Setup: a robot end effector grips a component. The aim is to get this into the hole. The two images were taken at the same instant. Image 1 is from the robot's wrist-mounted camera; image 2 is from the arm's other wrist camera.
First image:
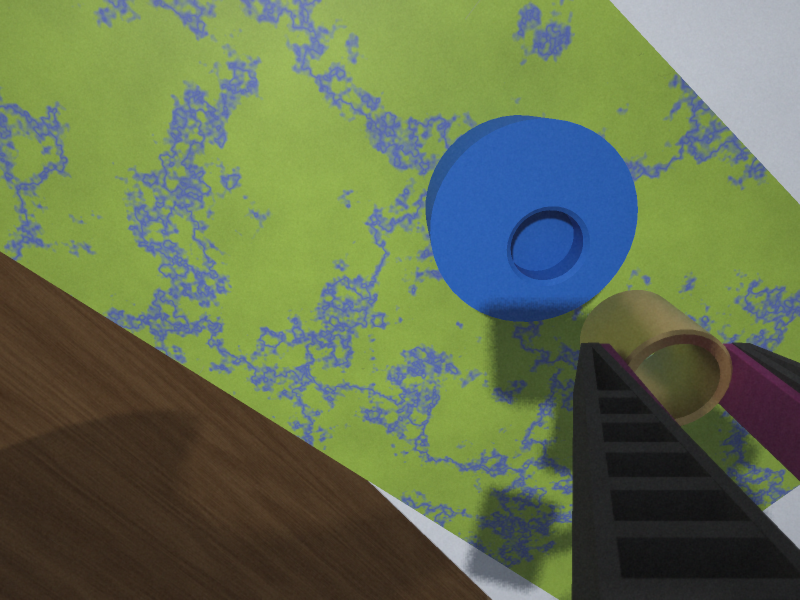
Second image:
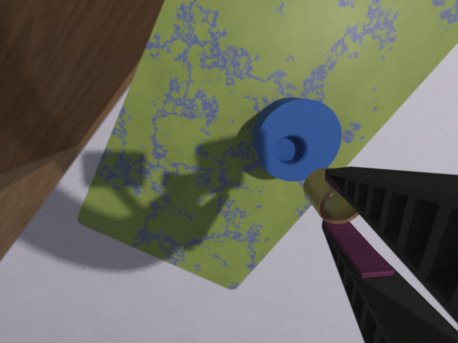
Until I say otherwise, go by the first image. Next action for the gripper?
It's lined up and straight, so push it straight in.
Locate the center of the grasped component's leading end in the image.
(628, 334)
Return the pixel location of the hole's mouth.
(548, 247)
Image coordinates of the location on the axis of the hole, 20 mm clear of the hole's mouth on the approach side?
(563, 262)
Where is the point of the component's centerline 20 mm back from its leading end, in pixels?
(665, 373)
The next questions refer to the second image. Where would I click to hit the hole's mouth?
(290, 151)
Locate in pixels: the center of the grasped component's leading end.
(323, 185)
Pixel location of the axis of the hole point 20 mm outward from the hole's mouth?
(296, 157)
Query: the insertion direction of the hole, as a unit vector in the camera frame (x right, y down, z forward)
[0.00, -0.38, 0.93]
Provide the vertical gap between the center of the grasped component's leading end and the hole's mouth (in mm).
78 mm
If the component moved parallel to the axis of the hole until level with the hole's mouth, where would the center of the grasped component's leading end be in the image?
(289, 151)
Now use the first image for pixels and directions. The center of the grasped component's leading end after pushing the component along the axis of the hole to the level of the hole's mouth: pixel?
(547, 250)
